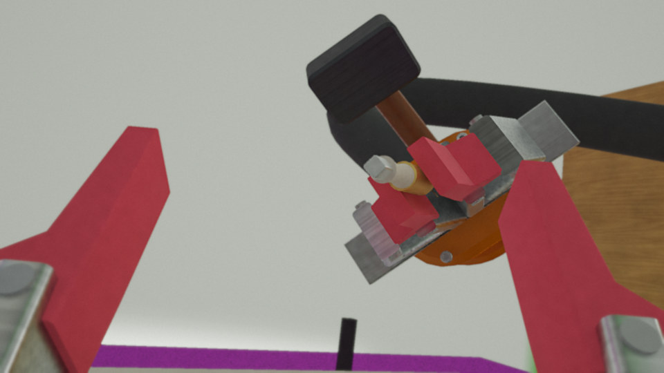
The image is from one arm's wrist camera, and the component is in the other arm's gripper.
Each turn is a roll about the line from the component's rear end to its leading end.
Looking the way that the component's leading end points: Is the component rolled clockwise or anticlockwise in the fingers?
Clockwise
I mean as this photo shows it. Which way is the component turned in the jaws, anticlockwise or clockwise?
Anticlockwise
